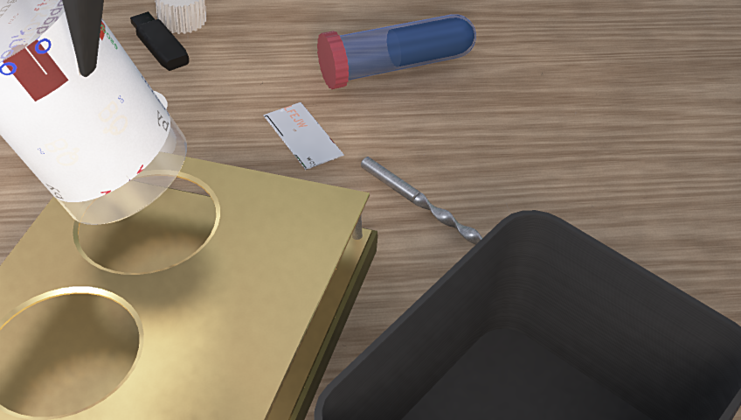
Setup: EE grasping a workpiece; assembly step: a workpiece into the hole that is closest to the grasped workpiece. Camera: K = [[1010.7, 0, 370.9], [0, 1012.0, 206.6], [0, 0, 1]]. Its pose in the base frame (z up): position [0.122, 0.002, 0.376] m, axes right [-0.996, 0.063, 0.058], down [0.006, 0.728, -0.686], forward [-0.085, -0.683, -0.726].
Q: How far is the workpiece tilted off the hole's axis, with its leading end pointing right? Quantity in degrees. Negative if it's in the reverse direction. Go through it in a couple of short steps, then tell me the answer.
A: Leading end at (129, 175)
50 mm back along its center line: (62, 90)
If it were straight, that would be at (102, 83)
The difference has a component of 41.4 px left
At about 2.58 px/mm, that's 41.4 / 2.58 = 16.0 mm
Its tail end leans asin(16.0 / 50) = 19° that way, so its leading end points right
Answer: 19

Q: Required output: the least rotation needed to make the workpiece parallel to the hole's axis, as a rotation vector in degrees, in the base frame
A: [-2, -20, -1]

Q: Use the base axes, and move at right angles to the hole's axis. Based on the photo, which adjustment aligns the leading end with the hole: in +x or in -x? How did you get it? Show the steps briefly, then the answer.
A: Move right ≈ 2.4 mm, along [-0.96, -0.28, 0.08]
Move away from the camera ≈ 2.0 mm, along [0.28, -0.96, -0.06]
x: 2.4 × -0.96 + 2.0 × 0.28 = -1.7 mm
Answer: -x

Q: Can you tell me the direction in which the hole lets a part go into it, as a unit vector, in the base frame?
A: [-0.09, 0.04, -0.99]

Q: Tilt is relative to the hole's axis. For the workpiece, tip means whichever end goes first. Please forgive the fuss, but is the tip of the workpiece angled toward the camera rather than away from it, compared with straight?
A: Yes

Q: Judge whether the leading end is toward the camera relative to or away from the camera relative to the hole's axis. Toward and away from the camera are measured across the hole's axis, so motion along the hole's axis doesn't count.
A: toward
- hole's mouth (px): (147, 219)
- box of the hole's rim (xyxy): [77, 173, 215, 270]
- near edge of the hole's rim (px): (160, 267)
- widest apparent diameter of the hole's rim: 141 px
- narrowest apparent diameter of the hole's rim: 95 px
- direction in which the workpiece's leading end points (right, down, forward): [0.38, 0.66, 0.65]
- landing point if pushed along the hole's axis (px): (142, 223)
